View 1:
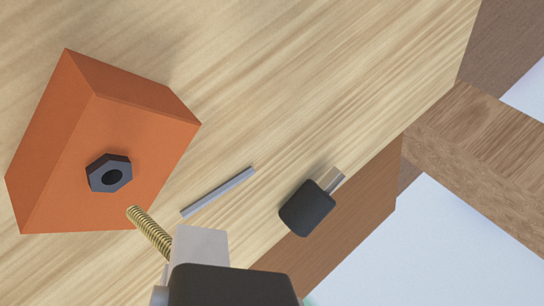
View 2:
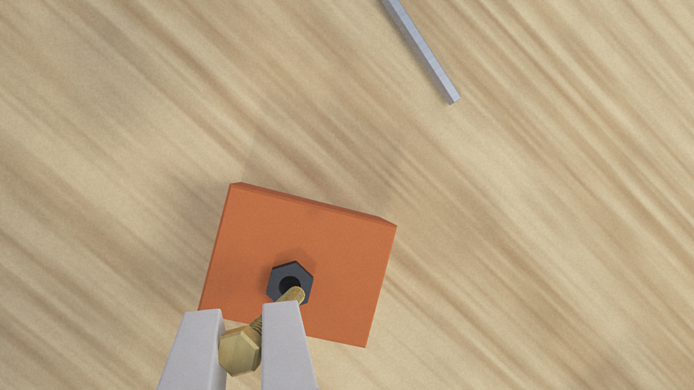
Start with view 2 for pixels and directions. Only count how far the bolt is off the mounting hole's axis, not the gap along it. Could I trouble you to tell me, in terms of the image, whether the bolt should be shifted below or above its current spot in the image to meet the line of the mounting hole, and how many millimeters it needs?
Below, 1.3 mm
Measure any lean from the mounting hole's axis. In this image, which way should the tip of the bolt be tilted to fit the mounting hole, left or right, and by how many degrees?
Left, 16 degrees
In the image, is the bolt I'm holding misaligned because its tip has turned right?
Yes
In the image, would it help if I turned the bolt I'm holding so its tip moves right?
No
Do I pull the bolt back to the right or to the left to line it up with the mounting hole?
left
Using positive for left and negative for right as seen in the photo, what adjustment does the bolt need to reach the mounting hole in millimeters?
+1.5 mm
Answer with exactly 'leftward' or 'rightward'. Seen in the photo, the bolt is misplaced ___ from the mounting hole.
rightward
